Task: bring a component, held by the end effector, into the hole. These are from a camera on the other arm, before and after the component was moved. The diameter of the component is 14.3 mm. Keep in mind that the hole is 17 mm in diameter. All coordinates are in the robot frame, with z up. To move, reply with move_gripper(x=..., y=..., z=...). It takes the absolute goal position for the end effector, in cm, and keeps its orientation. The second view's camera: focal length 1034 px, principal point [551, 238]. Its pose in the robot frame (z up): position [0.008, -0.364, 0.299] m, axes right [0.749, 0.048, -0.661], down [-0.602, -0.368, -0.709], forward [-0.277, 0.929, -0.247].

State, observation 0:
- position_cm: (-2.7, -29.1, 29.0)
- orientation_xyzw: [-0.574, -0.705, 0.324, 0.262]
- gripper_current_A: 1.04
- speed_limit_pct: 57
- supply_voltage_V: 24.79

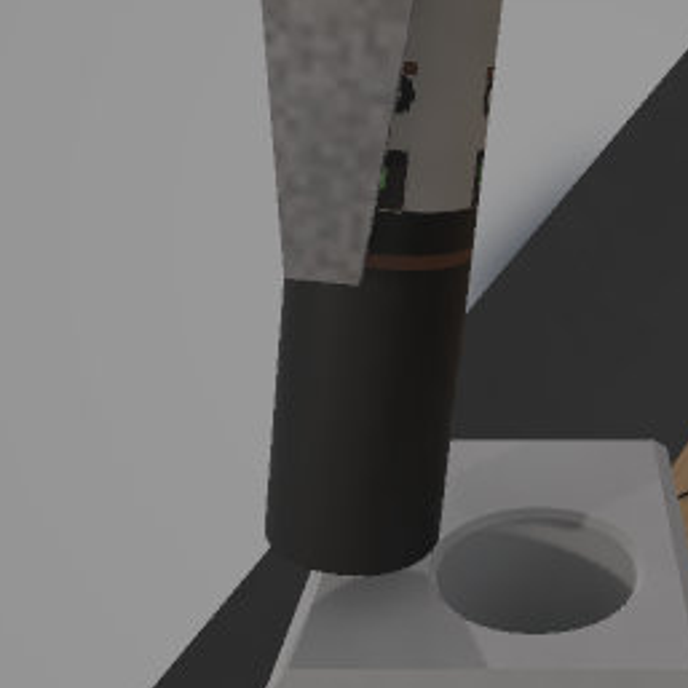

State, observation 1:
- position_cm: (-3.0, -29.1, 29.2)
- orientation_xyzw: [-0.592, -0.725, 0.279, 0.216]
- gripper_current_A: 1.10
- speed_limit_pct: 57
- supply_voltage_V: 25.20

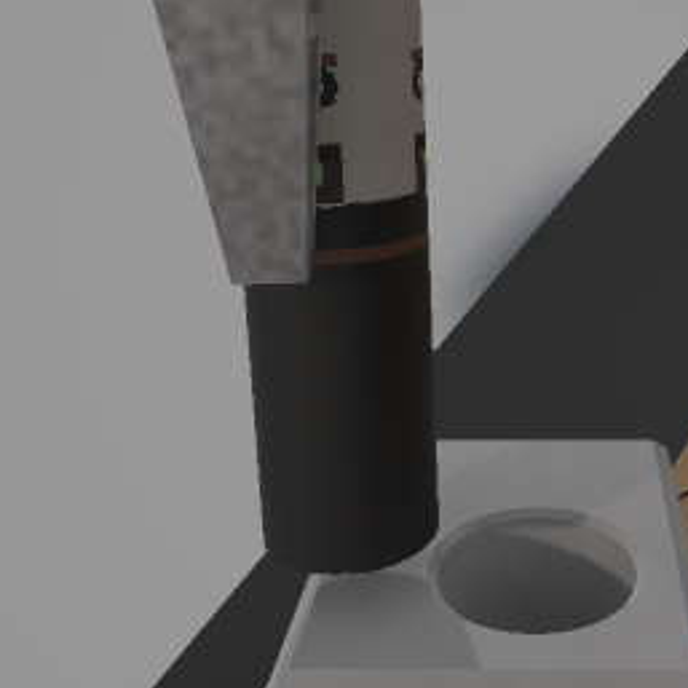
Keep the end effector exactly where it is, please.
move_gripper(x=-3.0, y=-29.1, z=29.2)
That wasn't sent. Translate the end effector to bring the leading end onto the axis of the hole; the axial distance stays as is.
move_gripper(x=-1.9, y=-29.0, z=28.2)
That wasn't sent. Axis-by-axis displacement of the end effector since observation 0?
(-0.3, 0.0, 0.2)
